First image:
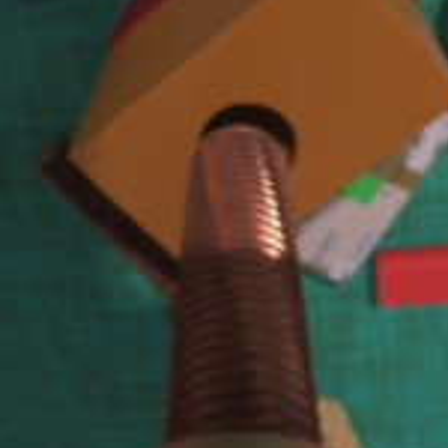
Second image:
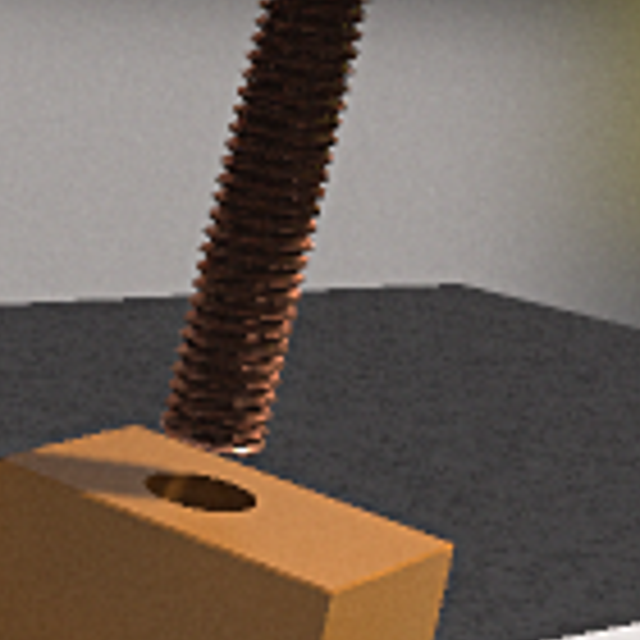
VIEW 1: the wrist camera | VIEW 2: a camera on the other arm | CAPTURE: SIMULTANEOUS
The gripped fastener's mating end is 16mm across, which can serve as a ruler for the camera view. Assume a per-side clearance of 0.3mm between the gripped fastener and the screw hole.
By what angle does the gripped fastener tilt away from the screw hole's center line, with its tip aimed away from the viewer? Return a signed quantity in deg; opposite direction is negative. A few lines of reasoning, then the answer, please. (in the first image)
If it were straight, the gripped fastener would be seen about 29° from end-on
It's seen about 27° from end-on
Its rear end leans 29 - 27 = 2° toward the viewer, so its tip points away from the viewer
So: 2

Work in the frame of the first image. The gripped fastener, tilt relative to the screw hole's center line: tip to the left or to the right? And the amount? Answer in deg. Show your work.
Tip at (238, 168)
50 mm back along its center line: (241, 373)
If it were straight, that would be at (235, 386)
The difference has a component of 5.4 px to the right
At about 9.2 px/mm, that's 5.4 / 9.2 = 0.6 mm
Its rear end leans asin(0.6 / 50) = 1° that way, so its tip points to the left
So: left, 1°

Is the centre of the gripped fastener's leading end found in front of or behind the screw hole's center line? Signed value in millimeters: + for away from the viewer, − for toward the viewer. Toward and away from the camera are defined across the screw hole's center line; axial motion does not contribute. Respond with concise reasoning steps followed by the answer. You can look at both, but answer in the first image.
The first image: tip at (238, 168), screw hole at (247, 147)
The second image: tip at (211, 437), screw hole at (200, 492)
Let g be the gap along the axis, d the offset away from the first image's camera, and s the offset to the right in the first image
s ≈ -1.4 mm
In the first image it looks 3.4 mm out along the axis: 0.47 g + 0.88 d + 0.01 s = 3.4
In the second image it looks 8.1 mm out along the axis: 0.95 g - 0.09 d - 0.29 s = 8.1
Solving: g = 8.1 mm, d = -0.4 mm
So: -0.4

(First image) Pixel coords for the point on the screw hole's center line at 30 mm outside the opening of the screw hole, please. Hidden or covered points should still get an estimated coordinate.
(247, 249)

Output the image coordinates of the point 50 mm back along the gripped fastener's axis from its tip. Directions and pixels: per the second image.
(290, 104)

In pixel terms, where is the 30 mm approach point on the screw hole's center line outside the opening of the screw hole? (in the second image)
(238, 294)

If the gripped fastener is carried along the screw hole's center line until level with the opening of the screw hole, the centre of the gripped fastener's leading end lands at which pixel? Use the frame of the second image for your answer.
(201, 489)

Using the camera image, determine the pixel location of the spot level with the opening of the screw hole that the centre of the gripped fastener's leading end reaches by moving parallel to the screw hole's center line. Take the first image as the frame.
(239, 144)

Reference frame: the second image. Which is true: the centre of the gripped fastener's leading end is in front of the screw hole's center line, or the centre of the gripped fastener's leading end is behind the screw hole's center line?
behind

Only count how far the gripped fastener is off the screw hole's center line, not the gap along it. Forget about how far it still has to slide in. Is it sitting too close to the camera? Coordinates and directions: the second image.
No
